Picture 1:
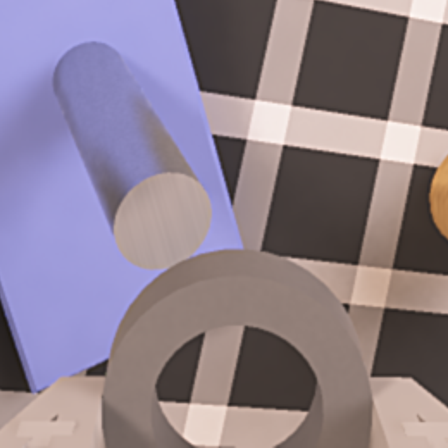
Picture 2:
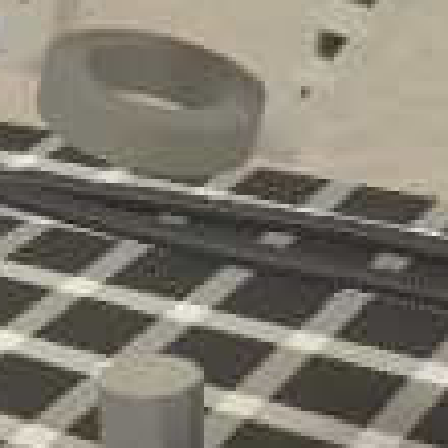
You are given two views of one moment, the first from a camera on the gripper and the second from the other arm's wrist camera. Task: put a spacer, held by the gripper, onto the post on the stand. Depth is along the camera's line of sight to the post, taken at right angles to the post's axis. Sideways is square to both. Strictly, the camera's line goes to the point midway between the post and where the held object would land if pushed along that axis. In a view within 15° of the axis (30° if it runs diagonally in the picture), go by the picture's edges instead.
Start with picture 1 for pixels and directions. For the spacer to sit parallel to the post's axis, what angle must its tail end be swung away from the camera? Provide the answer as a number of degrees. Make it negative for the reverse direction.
12.8

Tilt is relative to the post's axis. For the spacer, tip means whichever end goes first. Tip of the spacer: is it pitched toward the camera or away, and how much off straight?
Away, 12.8°

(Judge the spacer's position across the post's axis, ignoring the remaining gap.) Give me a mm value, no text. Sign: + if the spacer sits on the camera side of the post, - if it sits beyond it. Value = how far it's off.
1

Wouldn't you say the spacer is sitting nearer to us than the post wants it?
Yes

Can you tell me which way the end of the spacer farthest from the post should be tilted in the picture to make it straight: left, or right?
Right

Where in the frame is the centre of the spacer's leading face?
[235, 375]

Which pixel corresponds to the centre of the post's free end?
[163, 221]

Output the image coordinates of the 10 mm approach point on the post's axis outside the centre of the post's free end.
[185, 264]

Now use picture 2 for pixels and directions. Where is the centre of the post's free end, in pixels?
[149, 375]

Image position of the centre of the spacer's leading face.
[145, 124]

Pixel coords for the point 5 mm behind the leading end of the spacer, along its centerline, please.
[155, 82]

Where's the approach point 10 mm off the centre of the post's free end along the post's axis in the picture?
[146, 297]

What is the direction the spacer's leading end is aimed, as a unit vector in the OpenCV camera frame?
[-0.18, 0.79, 0.58]

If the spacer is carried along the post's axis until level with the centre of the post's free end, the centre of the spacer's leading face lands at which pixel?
[154, 377]

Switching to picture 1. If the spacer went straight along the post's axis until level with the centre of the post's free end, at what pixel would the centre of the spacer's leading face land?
[156, 218]

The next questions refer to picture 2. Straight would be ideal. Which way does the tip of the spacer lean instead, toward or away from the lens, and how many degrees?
Away from the lens, 11.1°

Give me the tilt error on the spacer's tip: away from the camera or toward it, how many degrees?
Away from the camera, 11.1°
